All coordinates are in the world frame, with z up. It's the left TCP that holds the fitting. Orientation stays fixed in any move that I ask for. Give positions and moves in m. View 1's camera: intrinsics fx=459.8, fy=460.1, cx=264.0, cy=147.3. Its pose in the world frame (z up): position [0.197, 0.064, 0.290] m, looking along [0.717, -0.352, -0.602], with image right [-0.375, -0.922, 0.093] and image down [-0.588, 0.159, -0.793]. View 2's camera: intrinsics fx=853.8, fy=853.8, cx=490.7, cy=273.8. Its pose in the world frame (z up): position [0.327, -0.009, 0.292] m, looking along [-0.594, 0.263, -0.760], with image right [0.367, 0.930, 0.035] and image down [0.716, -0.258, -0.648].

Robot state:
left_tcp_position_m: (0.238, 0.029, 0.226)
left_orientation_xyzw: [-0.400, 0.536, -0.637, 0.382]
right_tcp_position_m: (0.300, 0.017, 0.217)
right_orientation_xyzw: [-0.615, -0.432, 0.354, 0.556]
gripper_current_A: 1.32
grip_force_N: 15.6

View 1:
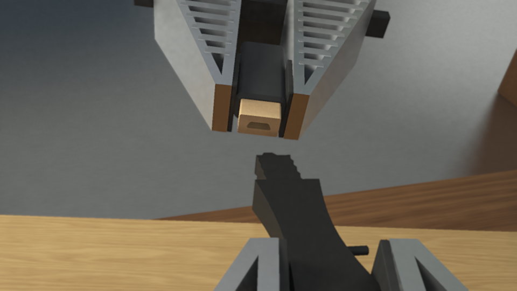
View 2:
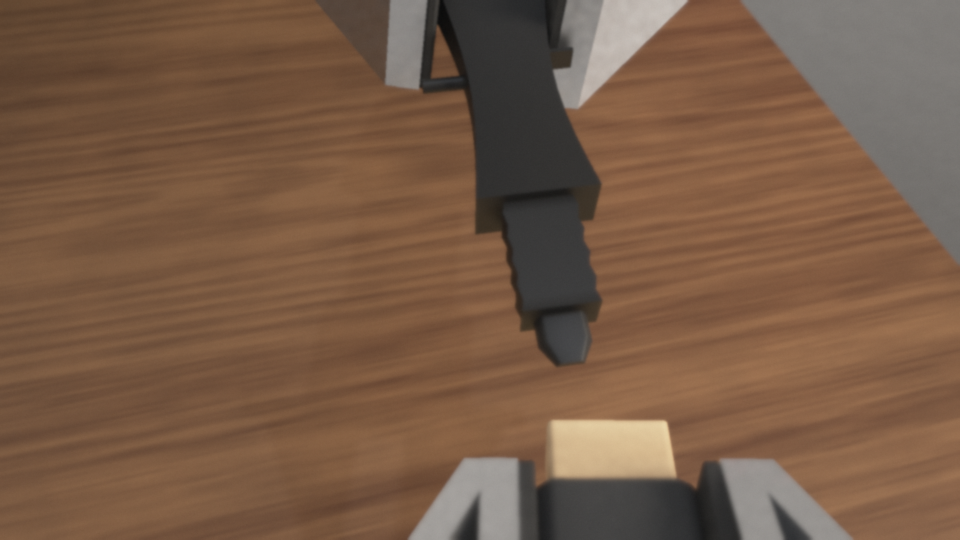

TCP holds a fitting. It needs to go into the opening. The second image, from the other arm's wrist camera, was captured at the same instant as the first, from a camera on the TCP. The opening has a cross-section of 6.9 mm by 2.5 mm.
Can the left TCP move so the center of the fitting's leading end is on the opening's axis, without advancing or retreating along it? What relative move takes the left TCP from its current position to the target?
(0.001, 0.002, 0.000)
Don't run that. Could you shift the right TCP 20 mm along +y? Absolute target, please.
(0.300, 0.037, 0.217)
